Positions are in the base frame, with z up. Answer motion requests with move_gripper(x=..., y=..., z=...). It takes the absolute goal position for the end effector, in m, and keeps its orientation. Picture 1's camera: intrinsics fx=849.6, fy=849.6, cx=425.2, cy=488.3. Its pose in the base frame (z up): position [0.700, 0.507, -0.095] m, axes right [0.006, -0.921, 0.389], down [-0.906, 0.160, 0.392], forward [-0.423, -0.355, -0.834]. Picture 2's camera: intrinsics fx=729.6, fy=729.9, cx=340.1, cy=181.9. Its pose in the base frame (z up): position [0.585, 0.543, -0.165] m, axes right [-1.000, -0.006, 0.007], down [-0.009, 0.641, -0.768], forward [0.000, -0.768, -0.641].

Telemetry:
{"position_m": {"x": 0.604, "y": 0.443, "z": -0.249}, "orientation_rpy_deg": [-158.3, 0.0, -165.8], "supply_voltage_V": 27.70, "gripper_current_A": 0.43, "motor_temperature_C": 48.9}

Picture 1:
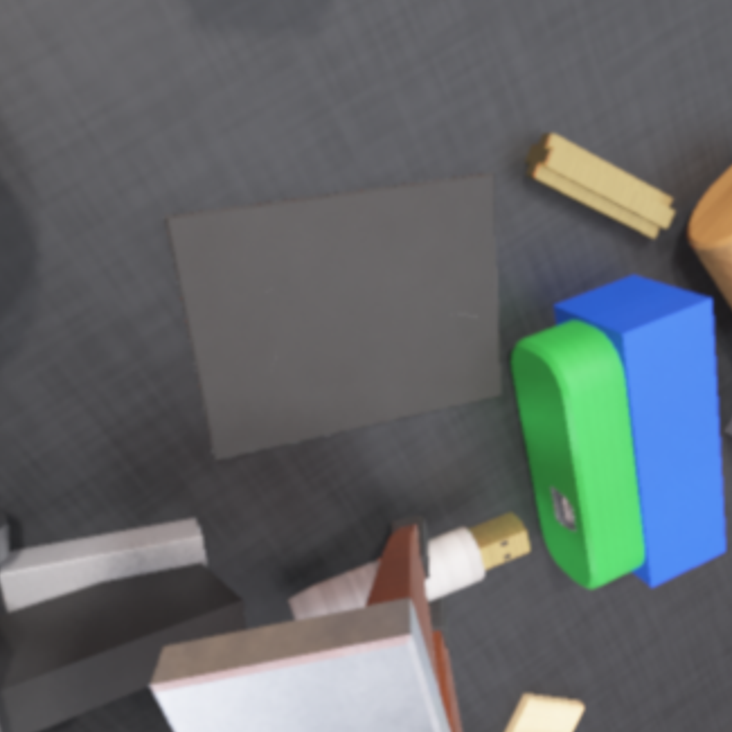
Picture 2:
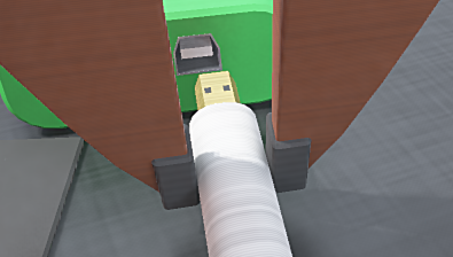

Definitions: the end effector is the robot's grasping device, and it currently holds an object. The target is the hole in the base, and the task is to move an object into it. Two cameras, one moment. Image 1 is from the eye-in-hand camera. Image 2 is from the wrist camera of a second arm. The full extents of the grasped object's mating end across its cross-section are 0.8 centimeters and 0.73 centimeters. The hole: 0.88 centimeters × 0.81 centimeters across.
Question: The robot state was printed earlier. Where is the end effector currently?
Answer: {"x": 0.604, "y": 0.443, "z": -0.249}
